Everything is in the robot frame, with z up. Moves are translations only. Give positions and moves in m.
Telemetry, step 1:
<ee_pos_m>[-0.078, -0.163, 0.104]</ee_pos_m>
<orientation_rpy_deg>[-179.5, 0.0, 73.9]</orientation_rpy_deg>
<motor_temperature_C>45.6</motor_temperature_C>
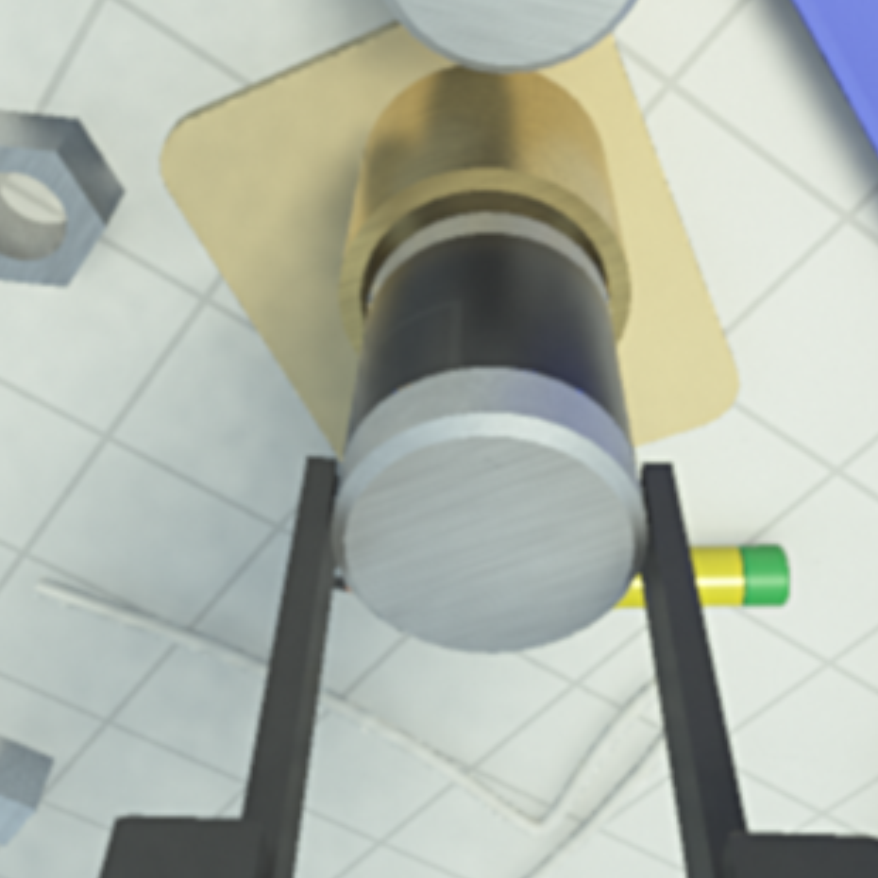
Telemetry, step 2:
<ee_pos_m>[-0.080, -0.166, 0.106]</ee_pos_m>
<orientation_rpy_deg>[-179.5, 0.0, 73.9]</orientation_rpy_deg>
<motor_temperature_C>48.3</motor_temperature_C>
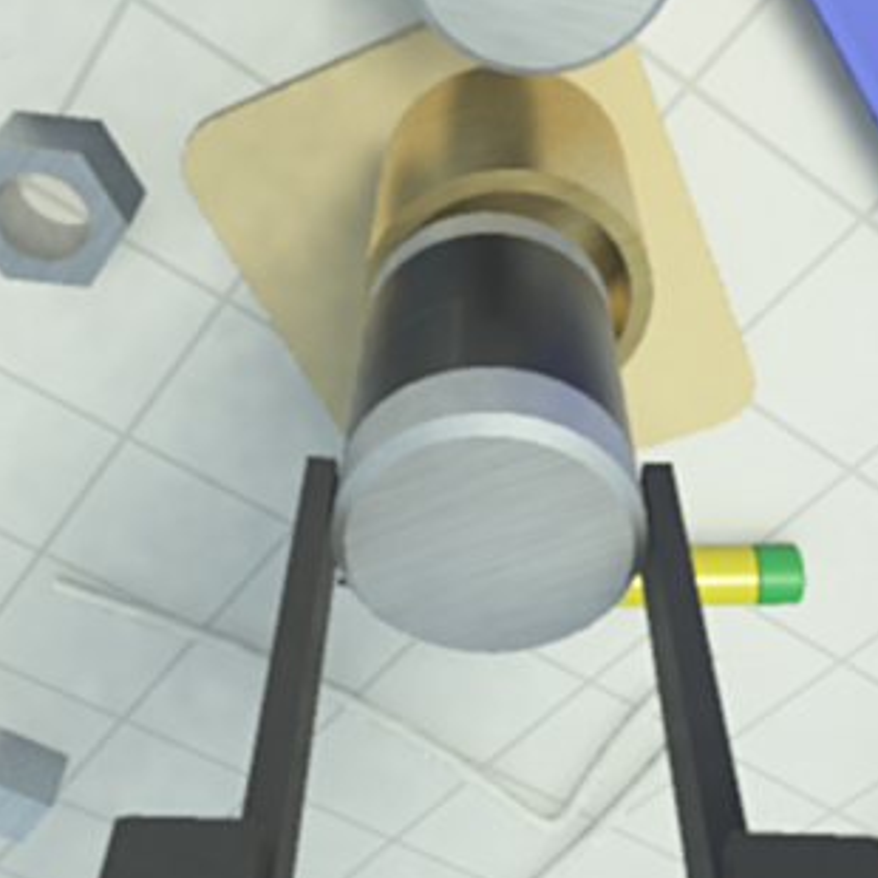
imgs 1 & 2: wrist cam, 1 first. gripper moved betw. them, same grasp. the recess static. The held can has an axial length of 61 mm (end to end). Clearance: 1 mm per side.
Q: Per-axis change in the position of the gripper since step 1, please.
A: [-0.002, -0.003, 0.002]

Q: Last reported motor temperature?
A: 48.3 C
